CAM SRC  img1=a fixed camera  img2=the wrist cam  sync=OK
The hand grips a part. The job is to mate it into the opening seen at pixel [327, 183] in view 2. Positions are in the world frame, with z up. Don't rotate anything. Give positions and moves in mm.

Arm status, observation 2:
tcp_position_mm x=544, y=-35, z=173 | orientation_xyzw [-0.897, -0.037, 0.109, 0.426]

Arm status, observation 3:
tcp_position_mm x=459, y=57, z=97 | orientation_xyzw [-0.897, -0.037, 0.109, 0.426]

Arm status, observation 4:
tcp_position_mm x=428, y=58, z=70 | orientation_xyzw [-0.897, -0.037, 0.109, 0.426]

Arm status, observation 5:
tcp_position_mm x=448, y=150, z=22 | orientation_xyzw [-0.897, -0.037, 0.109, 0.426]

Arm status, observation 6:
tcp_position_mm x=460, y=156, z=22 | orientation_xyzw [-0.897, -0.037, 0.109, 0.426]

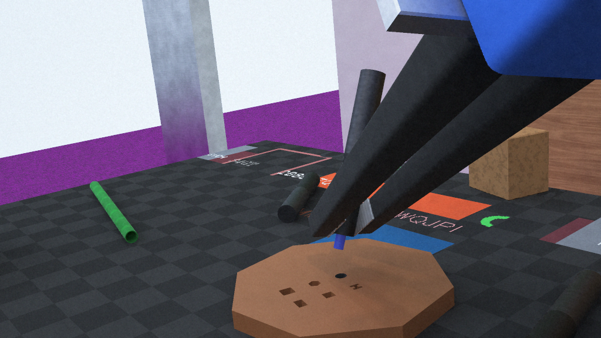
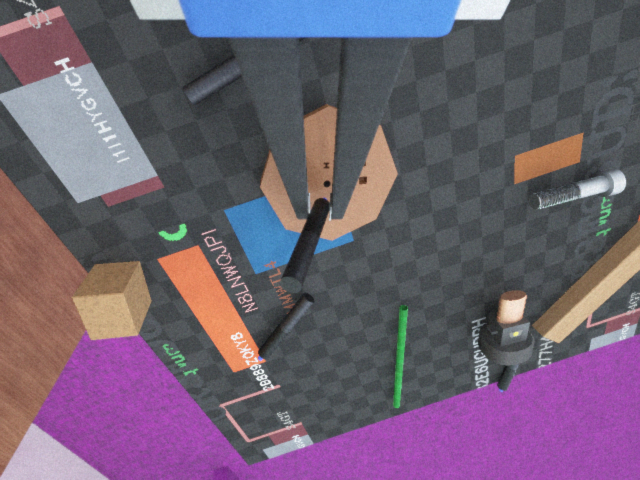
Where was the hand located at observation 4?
x=428, y=58, z=70

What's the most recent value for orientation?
[-0.897, -0.037, 0.109, 0.426]

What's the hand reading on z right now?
22 mm

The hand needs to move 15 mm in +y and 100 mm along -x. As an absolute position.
x=360, y=171, z=22
